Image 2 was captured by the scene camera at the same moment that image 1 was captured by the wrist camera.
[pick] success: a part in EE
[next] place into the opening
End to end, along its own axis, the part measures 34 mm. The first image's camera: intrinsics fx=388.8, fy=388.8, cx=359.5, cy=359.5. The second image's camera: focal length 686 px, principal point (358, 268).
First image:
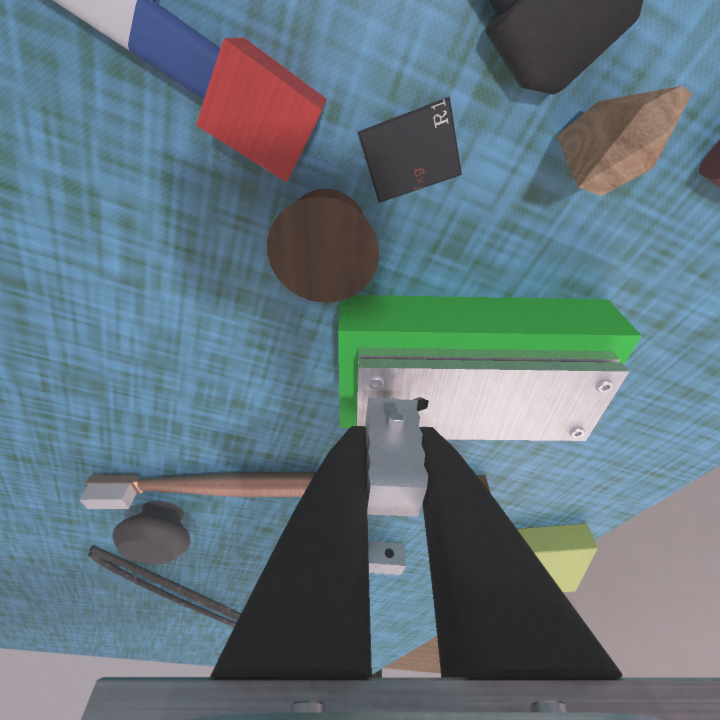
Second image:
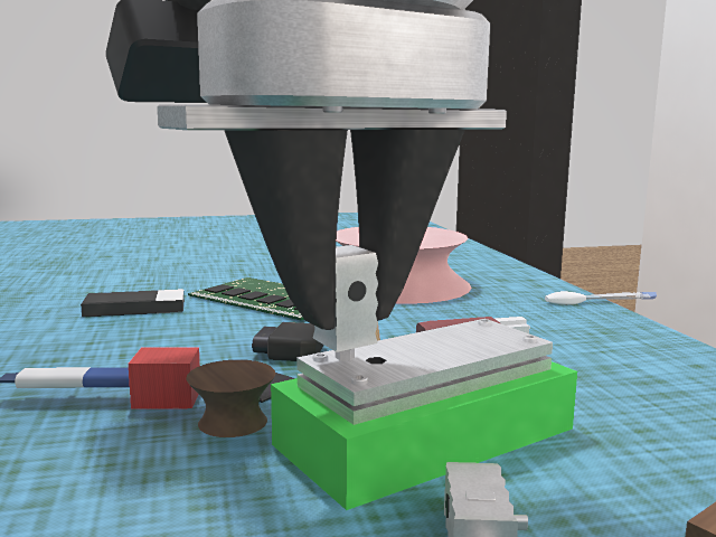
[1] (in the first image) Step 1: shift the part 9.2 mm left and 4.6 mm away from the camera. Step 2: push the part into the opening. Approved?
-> No. That move goes the wrong way. Roll the part 2 deg counterclockwise, as seen from its tail end. Move the part 9.2 mm right and 4.6 mm away from the camera. Then guide it straight in.
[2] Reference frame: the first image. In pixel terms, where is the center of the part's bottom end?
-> (389, 402)
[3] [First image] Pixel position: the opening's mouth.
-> (418, 404)
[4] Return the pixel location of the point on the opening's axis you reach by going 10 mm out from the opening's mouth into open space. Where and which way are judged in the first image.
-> (422, 428)
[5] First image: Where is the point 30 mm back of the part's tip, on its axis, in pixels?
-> (394, 486)
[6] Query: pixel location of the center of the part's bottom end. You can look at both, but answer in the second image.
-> (345, 357)
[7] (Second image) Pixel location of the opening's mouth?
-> (376, 360)
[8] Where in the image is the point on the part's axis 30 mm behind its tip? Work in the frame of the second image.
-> (344, 264)
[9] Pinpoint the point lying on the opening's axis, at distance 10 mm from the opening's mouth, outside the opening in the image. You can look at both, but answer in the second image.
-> (376, 330)
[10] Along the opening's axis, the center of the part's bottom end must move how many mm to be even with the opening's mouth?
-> 1.9 mm
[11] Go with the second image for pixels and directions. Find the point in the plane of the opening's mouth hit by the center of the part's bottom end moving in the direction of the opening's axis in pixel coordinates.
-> (345, 363)
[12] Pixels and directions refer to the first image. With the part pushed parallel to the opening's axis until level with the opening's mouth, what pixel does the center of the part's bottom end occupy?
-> (389, 397)
